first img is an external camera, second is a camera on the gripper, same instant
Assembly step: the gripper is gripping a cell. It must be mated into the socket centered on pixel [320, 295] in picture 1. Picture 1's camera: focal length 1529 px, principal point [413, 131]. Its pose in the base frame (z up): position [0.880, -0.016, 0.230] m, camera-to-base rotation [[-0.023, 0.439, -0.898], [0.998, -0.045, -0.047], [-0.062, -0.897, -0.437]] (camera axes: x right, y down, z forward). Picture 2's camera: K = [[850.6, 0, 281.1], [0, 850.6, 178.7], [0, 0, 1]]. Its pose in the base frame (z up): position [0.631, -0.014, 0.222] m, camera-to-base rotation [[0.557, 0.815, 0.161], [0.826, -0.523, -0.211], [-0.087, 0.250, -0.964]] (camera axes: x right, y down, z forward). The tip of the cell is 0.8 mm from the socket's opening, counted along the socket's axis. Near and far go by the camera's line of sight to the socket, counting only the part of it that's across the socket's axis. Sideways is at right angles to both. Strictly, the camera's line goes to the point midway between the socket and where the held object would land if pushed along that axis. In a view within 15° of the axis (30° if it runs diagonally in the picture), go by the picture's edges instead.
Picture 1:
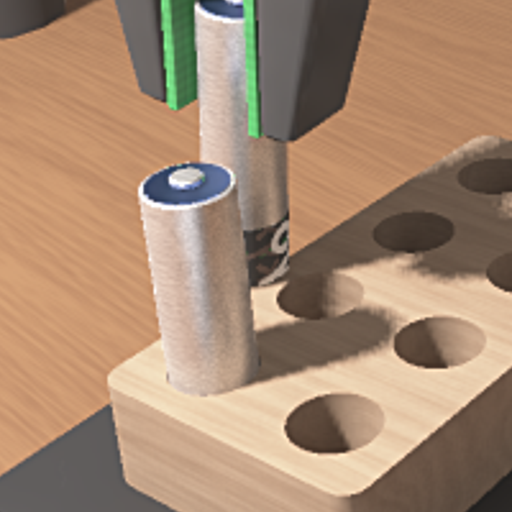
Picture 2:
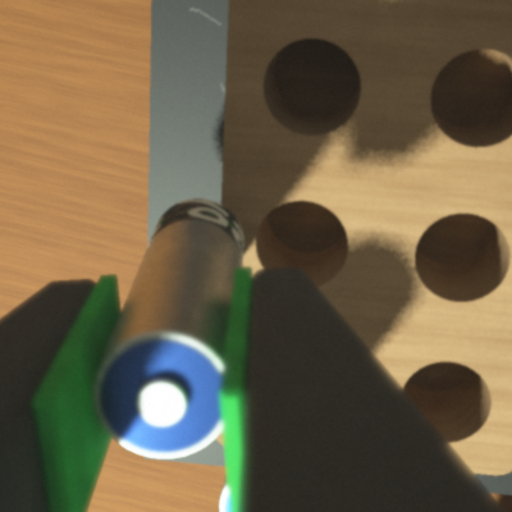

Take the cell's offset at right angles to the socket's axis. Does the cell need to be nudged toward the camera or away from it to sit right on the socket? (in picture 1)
Toward it

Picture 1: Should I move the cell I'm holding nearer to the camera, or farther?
I should move it nearer.

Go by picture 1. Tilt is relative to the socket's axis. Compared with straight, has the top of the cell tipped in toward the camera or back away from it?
It has tipped 4.2 degrees in toward the camera.

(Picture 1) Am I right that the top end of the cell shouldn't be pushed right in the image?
Yes

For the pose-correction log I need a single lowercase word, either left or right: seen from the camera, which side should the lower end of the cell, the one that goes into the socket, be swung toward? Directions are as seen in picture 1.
right

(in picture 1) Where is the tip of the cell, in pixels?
[248, 264]

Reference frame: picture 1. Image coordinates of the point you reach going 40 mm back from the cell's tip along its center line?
[241, 57]

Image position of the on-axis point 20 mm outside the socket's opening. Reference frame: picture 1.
[309, 189]

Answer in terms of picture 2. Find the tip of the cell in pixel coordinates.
[198, 241]

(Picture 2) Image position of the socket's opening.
[301, 245]

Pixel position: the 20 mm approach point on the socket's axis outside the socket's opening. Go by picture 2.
[292, 293]

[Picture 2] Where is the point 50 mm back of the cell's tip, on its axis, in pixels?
[162, 398]

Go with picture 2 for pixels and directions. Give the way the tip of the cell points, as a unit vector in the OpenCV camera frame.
[-0.02, -0.25, 0.97]

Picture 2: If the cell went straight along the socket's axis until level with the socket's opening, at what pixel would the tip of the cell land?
[199, 239]

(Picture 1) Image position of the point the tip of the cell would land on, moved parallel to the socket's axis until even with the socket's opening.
[248, 268]

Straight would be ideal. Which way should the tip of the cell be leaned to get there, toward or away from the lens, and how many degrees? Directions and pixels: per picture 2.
Toward the lens, 2.3°

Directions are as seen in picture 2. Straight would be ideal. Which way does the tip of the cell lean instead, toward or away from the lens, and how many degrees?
Away from the lens, 2.3°
